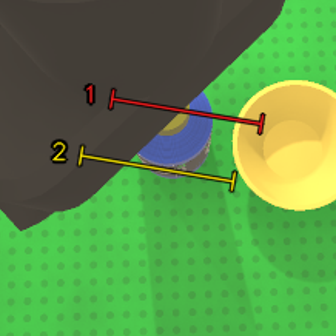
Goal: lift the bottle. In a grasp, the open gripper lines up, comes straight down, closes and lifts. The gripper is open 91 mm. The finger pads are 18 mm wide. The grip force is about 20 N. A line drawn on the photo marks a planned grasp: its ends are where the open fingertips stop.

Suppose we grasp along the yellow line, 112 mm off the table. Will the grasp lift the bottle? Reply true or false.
false
